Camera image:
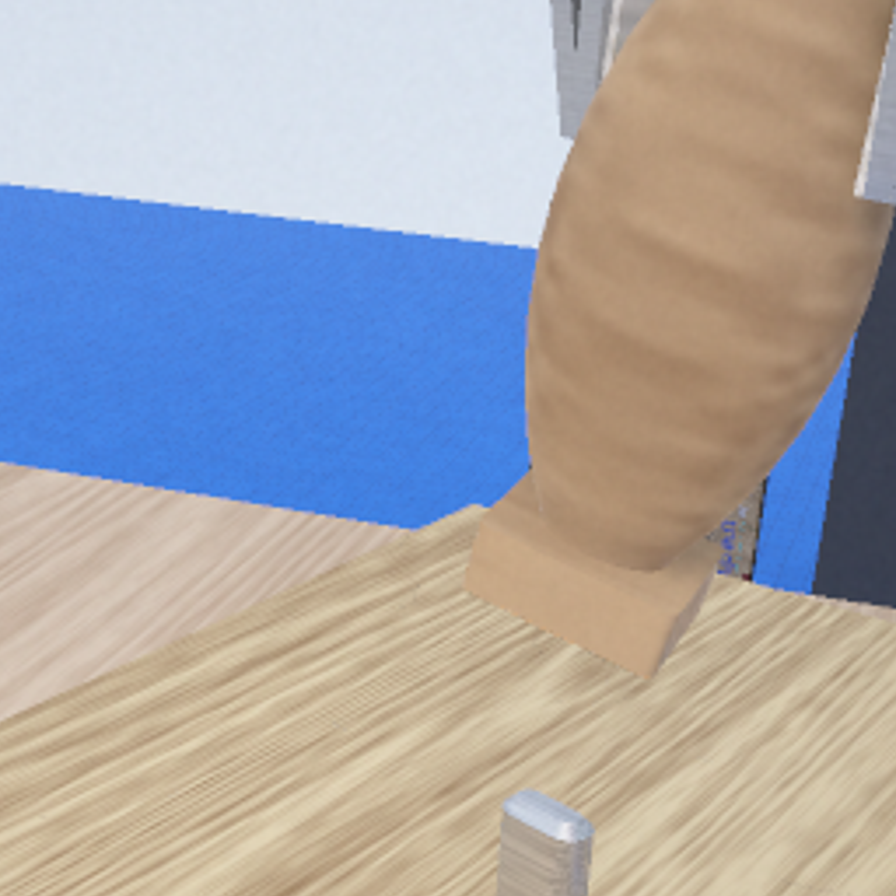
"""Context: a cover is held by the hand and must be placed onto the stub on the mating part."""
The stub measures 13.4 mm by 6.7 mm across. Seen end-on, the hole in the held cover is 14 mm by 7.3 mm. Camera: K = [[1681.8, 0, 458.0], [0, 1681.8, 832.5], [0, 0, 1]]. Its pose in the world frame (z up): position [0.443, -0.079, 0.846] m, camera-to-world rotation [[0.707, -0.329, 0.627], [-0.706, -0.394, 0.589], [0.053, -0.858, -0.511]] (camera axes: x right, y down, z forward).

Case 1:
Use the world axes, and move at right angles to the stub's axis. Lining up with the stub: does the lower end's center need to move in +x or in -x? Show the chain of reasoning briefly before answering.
Move right ≈ -1.6 mm, along [0.64, -0.77, 0.00]
Move away from the camera ≈ -2.0 mm, along [0.77, 0.64, 0.00]
x: -1.6 × 0.64 + -2.0 × 0.77 = -2.6 mm
=> -x

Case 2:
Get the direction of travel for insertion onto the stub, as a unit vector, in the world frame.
[0.00, 0.00, -1.00]

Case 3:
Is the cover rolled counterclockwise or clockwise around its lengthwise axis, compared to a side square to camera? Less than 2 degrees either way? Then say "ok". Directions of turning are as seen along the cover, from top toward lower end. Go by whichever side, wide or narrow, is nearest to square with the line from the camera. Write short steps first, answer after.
Across its lower end, its midline runs from (489, 555) to (676, 646)
Square to the camera, that would run from (482, 565) to (681, 635)
So it's rolled about 11° clockwise
=> Clockwise

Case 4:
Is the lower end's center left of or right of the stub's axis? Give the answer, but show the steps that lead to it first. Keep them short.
Lower end at (581, 600), stub at (549, 805)
Gap along the axis ≈ 27.4 mm
Pushed straight on, it lands at (562, 799)
Its miss has a component of 12.5 px right
Scale that way ≈ 7.87 px/mm
Offset = 12.5 / 7.87 = 1.6 mm
=> Right

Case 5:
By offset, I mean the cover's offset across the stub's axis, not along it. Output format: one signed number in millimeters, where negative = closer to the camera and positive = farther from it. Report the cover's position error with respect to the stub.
2.0

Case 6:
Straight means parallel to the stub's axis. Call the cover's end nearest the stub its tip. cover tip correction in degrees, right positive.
12

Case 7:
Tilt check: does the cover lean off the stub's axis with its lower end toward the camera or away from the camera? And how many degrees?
Away, 11 degrees

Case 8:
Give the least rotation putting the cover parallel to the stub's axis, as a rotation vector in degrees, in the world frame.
[-16, 1, 0]

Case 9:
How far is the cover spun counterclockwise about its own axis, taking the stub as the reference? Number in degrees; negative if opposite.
+21

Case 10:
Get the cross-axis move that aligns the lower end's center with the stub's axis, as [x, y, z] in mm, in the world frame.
[-2.5, 0.0, 0.0]

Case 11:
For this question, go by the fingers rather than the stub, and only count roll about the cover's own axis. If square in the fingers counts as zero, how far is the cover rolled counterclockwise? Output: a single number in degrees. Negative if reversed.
+21
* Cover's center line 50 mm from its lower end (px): (726, 199)
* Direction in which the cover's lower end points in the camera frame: [-0.24, 0.71, 0.66]
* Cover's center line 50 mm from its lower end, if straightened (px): (625, 155)
